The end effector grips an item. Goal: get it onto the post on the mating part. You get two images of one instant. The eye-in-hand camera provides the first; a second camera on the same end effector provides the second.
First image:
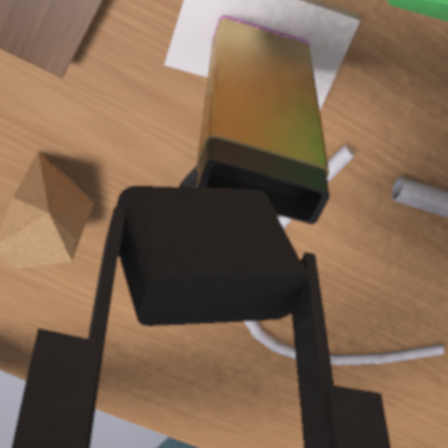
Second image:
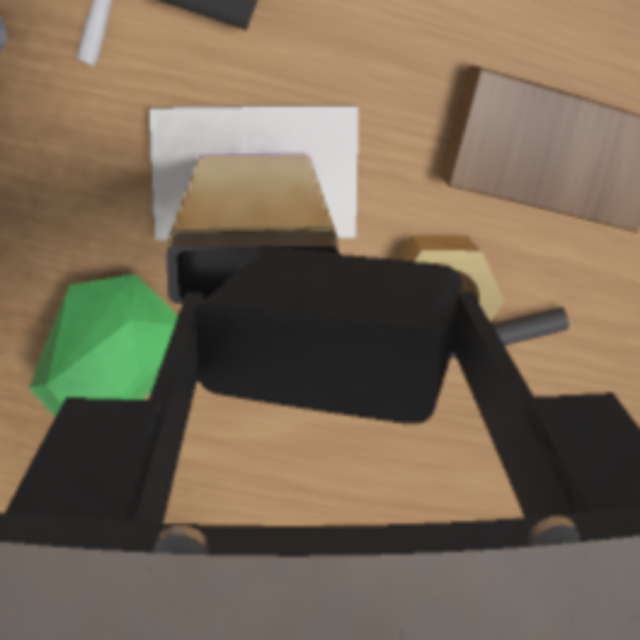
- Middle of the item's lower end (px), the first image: (190, 211)
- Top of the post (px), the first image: (263, 193)
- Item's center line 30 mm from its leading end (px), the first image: (223, 292)
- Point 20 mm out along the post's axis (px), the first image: (264, 237)
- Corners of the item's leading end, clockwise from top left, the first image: (121, 184), (270, 189), (249, 236), (107, 235)
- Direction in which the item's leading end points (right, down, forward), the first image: [-0.29, -0.69, 0.66]
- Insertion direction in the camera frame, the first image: [0.05, -0.65, 0.76]
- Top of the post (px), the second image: (253, 275)
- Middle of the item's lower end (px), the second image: (356, 296)
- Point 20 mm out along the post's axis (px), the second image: (252, 308)
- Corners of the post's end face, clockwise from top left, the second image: (165, 247), (339, 245), (338, 301), (168, 304)
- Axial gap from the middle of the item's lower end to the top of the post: 16.6 mm
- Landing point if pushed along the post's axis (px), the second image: (347, 270)
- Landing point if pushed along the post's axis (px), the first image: (194, 176)
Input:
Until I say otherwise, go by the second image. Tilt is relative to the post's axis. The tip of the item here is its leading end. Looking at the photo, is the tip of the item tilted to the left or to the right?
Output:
To the right.
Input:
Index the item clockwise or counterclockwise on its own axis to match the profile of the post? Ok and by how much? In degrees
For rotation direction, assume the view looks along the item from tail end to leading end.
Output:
0°
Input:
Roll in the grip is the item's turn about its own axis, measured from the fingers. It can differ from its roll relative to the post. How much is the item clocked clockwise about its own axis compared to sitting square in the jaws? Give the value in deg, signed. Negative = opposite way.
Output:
0
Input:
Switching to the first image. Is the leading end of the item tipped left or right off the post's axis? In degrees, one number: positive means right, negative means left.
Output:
-20
